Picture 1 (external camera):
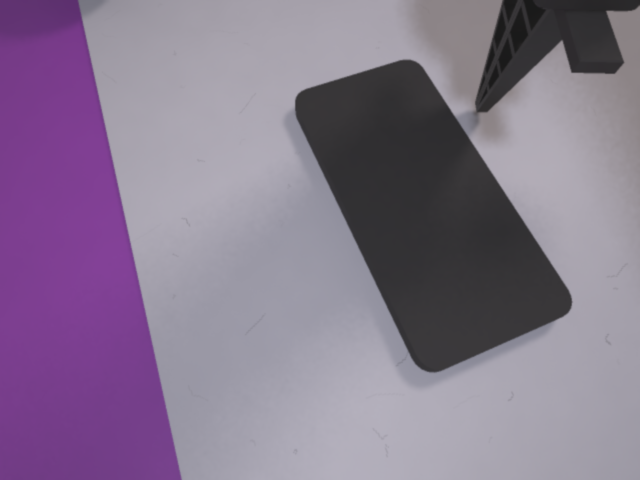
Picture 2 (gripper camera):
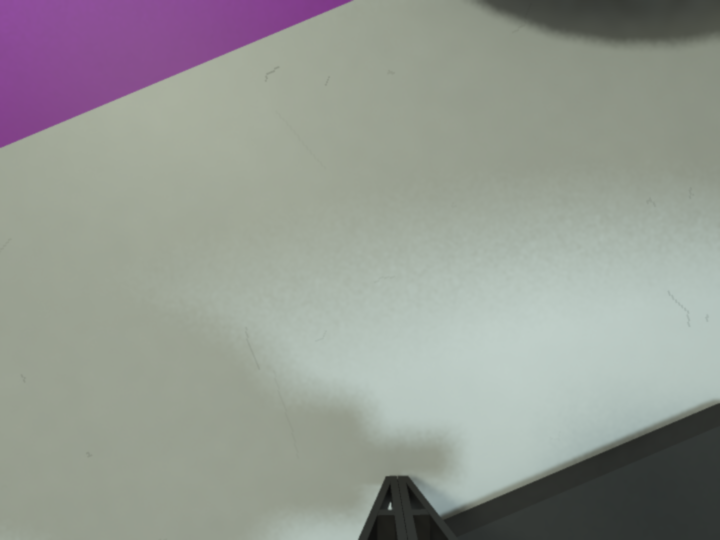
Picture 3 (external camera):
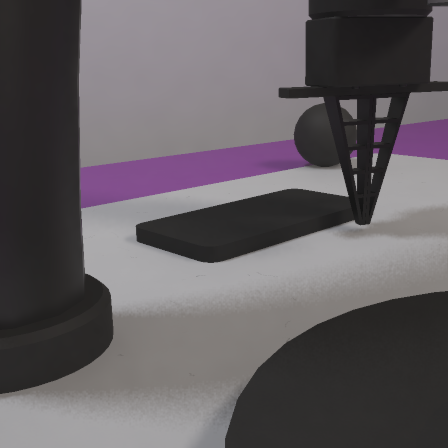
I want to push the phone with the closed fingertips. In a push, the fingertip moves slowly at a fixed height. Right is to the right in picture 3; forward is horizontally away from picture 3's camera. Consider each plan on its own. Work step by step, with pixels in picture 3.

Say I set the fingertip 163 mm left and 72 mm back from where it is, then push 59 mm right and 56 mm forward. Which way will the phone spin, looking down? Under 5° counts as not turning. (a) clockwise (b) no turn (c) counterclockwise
Center of mass: (259, 219)
Path: (101, 262) to (208, 234)
The line of the push goes through the center of mass.
That leaves almost no lever to turn it.
Answer: b

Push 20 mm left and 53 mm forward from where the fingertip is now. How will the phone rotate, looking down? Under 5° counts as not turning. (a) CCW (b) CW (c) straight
Center of mass: (259, 219)
Path: (362, 223) to (321, 206)
Looking along the push, its line passes 58 mm right of the center of mass.
Pushing on the right turns it counterclockwise.
Answer: a

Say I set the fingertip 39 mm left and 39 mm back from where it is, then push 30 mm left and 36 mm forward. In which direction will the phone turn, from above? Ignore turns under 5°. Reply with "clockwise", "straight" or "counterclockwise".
Center of mass: (259, 219)
Path: (312, 240) to (260, 227)
Looking along the push, its line passes 13 mm left of the center of mass.
Pushing on the left turns it clockwise.
Answer: clockwise
